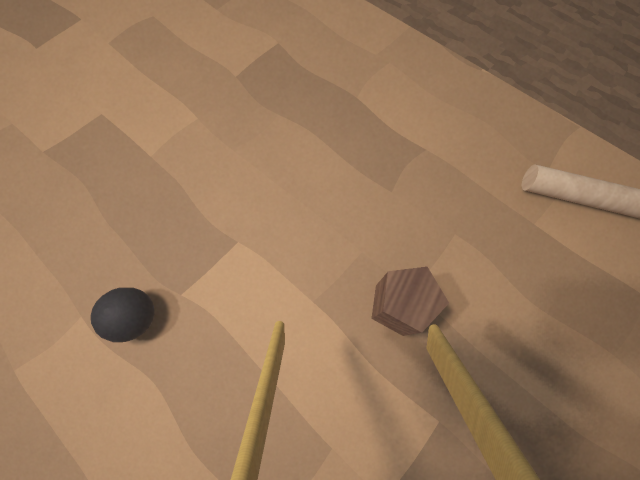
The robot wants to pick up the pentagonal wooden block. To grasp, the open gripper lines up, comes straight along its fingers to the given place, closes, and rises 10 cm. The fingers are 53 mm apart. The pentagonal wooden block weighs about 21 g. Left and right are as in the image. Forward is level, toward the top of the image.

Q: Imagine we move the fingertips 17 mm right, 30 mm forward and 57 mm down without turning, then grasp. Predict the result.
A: A finger hits the pentagonal wooden block on the way in.
